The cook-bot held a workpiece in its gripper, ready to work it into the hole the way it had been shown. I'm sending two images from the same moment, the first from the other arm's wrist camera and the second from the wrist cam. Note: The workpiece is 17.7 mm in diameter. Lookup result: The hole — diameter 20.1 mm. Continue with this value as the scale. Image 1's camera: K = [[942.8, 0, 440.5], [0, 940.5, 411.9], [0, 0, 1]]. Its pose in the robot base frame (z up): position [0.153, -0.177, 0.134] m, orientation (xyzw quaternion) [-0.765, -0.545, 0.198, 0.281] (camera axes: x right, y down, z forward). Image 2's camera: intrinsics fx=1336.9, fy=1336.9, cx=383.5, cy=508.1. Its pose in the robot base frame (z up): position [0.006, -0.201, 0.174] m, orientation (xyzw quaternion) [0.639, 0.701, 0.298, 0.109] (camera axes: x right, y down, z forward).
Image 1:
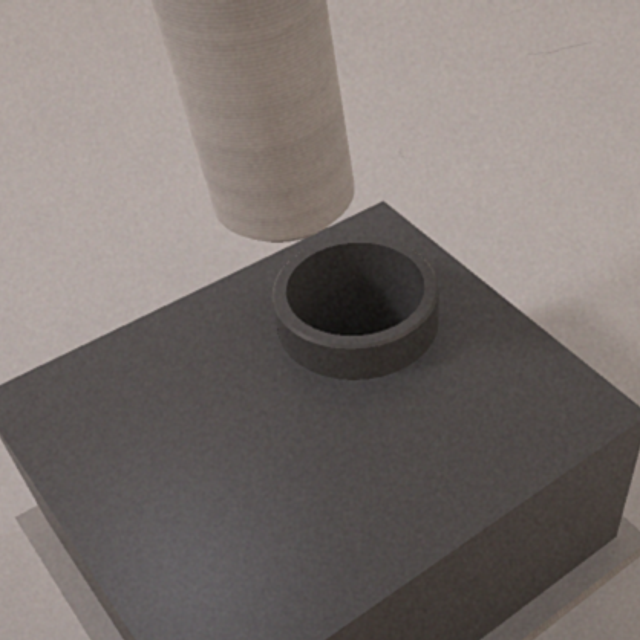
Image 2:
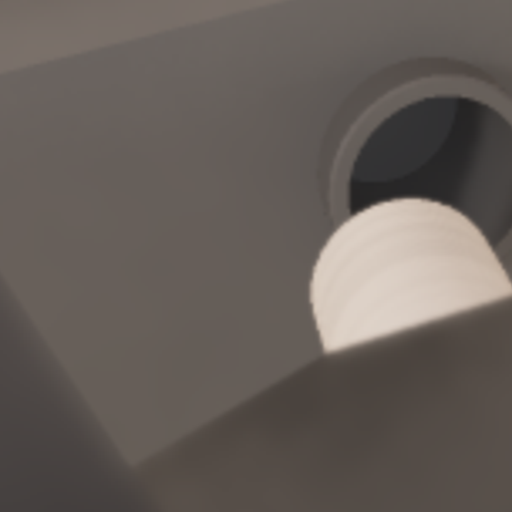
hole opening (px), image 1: (355, 287)
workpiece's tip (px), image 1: (286, 207)
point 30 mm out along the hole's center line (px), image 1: (339, 101)
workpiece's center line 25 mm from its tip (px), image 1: (244, 17)
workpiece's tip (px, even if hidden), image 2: (400, 279)
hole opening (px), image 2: (439, 188)
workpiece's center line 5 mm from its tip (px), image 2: (410, 302)
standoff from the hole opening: 18 mm
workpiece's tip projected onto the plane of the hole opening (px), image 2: (359, 207)
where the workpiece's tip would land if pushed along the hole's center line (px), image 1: (302, 312)

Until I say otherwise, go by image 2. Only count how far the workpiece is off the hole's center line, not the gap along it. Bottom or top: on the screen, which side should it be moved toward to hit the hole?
top

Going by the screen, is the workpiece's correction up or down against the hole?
The correction is up on the screen.

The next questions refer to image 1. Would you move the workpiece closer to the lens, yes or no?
No

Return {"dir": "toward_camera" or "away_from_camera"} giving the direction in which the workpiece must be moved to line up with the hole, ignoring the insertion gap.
{"dir": "away_from_camera"}
